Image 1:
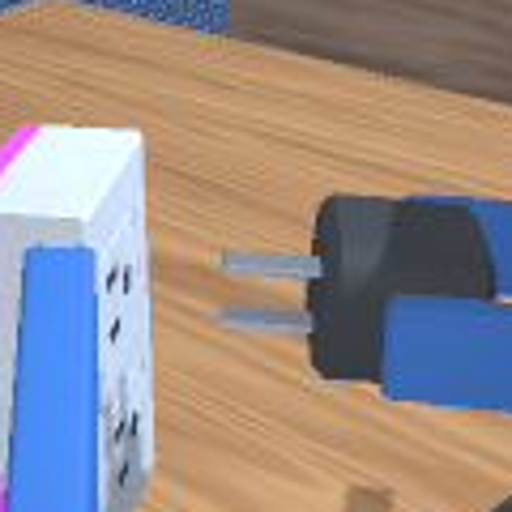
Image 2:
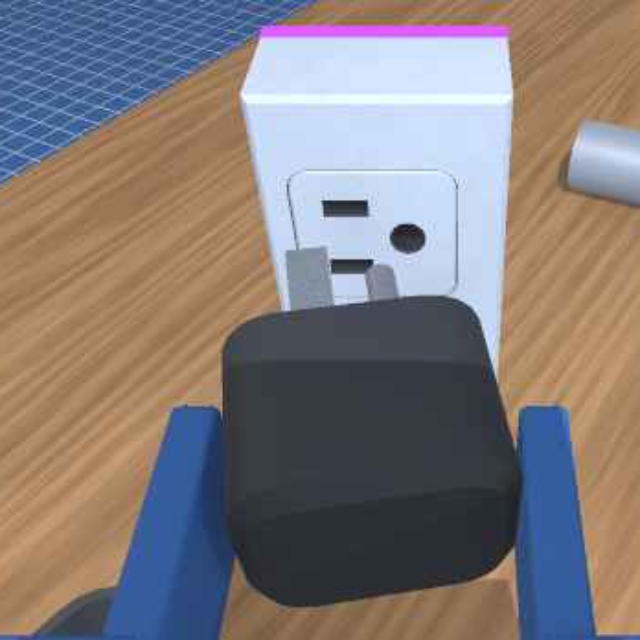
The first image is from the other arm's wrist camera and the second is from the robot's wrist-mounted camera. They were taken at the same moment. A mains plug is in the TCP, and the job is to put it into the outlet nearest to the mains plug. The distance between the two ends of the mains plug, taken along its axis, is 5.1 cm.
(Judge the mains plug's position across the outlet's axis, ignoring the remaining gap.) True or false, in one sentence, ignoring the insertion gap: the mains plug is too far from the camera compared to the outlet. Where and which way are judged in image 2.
False, it is not too far from the camera.

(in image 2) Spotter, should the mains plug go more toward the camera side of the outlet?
No

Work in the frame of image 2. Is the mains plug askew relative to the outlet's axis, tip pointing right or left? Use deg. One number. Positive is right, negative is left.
-11

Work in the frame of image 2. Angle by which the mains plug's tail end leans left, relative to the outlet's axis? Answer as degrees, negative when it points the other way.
-11

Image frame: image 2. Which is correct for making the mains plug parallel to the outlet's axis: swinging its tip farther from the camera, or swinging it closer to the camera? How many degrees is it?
Farther, 4°

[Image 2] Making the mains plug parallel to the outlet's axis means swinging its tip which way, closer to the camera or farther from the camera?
Farther
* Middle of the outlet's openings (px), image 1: [120, 292]
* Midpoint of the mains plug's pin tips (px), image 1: [222, 274]
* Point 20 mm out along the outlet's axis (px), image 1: [212, 300]
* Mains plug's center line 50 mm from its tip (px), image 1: [471, 296]
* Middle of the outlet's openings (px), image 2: [376, 238]
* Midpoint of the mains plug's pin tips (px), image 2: [343, 277]
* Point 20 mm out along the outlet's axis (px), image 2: [369, 307]
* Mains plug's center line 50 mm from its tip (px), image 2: [383, 548]
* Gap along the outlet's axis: 23 mm
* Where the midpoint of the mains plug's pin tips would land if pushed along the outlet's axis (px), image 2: [354, 199]
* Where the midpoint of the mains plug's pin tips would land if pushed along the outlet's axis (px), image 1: [114, 265]

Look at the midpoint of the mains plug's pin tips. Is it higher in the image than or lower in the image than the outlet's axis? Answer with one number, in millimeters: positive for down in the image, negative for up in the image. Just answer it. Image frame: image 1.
-6

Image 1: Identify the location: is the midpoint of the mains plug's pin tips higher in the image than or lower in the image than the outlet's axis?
Higher
